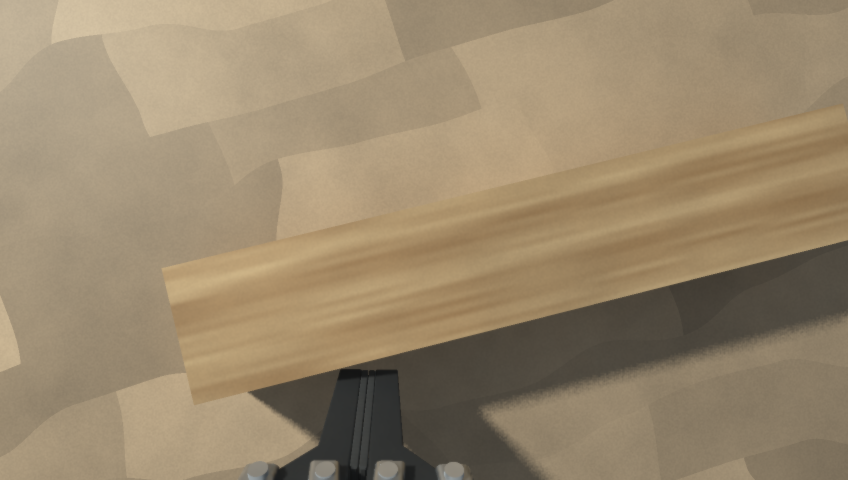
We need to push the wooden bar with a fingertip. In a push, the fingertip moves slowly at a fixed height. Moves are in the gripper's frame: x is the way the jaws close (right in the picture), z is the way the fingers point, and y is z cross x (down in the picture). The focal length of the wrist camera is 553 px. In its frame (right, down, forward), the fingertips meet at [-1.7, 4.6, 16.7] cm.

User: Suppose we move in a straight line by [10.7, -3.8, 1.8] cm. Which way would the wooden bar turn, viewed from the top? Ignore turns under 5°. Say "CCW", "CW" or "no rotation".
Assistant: no rotation

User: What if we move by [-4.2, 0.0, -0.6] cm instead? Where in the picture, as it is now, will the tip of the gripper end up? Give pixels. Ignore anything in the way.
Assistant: [222, 407]
